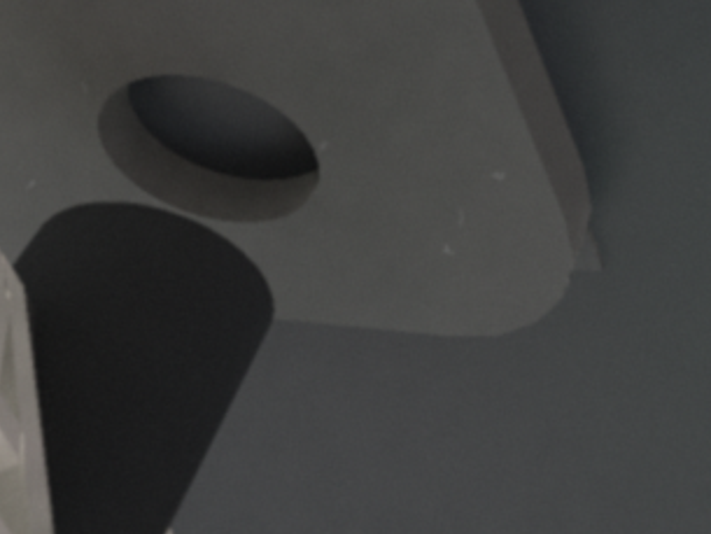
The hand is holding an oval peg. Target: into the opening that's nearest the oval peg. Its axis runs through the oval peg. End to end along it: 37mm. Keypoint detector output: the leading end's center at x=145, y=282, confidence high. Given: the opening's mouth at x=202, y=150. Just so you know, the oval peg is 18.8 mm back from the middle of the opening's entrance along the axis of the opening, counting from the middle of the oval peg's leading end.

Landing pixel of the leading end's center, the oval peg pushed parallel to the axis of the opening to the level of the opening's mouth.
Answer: x=231, y=153

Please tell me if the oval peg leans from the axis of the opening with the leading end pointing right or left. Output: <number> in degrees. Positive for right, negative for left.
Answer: -1

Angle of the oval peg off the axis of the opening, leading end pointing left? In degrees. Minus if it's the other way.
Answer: 1

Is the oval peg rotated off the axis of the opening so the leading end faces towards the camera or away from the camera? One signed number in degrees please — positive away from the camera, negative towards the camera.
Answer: 4

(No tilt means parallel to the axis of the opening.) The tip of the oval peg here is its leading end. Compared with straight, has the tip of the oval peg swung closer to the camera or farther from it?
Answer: farther

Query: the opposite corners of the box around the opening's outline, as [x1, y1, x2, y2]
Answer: [97, 74, 318, 222]

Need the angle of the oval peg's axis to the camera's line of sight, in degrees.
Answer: 54 degrees

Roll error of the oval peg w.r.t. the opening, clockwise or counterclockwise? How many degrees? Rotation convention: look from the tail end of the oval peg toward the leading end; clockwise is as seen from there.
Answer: Counterclockwise, 2 degrees

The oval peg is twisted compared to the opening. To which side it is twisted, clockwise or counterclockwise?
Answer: Counterclockwise

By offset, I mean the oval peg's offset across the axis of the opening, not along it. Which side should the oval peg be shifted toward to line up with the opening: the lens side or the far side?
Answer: the far side

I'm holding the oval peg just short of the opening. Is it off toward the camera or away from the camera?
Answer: It's off toward the camera.
